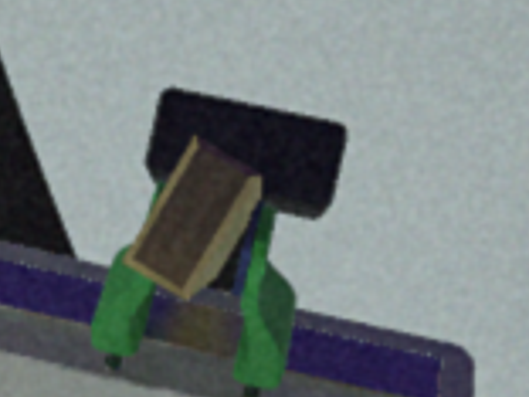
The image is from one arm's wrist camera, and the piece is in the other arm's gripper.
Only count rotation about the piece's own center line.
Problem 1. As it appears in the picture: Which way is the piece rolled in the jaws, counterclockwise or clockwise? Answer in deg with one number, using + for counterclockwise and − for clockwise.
-18
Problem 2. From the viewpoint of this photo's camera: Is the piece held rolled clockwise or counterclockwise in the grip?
Clockwise
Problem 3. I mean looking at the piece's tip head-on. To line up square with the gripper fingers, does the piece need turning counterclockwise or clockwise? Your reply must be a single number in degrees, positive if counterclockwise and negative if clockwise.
18
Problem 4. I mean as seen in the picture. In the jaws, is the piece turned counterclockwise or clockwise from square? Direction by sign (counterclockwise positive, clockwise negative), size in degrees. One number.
-18
